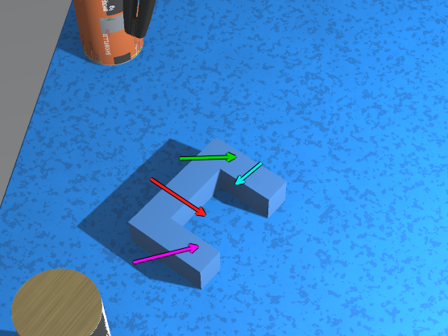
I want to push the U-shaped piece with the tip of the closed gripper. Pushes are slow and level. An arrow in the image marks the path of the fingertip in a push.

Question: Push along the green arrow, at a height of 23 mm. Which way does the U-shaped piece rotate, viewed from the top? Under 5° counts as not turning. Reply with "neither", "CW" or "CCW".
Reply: CW
